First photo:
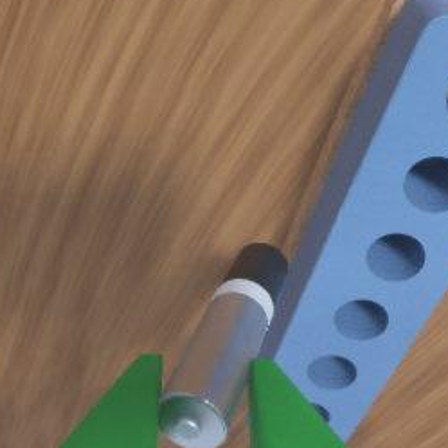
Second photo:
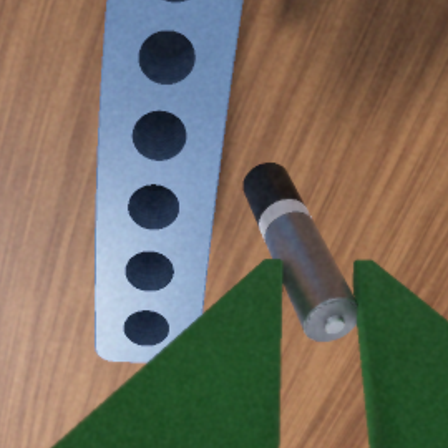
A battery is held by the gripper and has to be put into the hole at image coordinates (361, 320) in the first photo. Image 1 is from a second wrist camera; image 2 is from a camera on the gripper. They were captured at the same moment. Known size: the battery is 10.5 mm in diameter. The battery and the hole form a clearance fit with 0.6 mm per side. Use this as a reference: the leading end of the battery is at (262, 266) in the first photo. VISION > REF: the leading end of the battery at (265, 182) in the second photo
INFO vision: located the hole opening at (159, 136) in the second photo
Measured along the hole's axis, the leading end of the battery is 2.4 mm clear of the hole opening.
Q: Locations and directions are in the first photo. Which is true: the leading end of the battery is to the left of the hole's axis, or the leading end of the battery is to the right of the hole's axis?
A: left
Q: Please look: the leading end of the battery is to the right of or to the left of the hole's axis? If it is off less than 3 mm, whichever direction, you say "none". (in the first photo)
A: left
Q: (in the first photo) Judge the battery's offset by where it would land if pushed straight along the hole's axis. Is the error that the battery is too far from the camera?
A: No
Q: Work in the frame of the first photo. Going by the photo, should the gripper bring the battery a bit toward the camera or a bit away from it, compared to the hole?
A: A bit away from the camera, 14 mm.
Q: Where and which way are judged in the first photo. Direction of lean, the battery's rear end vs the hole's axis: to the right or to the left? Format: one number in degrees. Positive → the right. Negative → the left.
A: -7
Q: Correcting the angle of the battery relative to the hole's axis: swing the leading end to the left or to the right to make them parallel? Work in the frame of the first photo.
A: left
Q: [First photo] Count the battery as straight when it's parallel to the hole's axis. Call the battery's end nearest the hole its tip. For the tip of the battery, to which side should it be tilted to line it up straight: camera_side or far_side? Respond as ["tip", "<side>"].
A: ["tip", "camera_side"]
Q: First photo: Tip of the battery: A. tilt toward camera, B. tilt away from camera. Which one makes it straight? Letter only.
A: A
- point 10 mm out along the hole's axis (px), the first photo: (362, 354)
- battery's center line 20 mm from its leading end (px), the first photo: (234, 323)
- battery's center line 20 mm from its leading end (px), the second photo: (292, 237)
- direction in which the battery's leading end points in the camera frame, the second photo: [-0.31, -0.58, 0.75]
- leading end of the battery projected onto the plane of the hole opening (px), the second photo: (264, 177)
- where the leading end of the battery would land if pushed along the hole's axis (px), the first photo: (263, 258)
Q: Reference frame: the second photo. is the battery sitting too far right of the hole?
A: yes
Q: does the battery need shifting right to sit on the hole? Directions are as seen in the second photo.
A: no
